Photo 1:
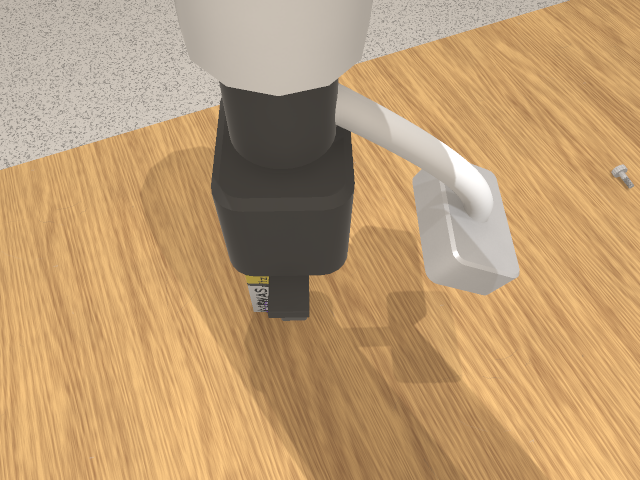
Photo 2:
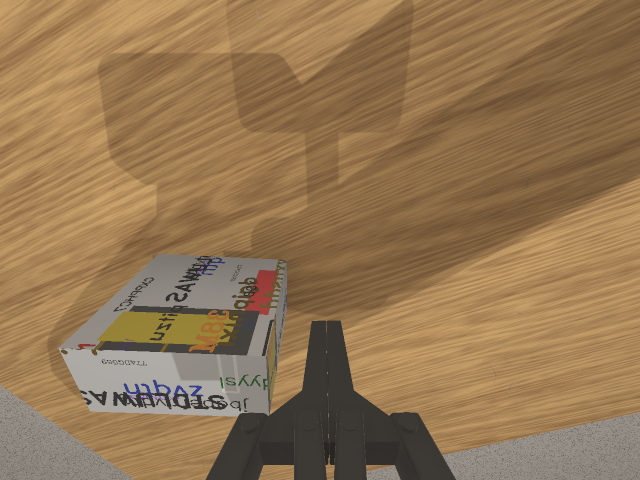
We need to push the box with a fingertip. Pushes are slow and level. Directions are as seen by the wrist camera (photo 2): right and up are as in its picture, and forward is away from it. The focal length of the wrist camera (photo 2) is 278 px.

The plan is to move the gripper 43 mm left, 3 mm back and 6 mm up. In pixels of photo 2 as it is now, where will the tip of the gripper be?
[214, 317]

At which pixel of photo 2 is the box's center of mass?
[205, 322]

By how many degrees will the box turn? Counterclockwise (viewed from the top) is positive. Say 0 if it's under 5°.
23
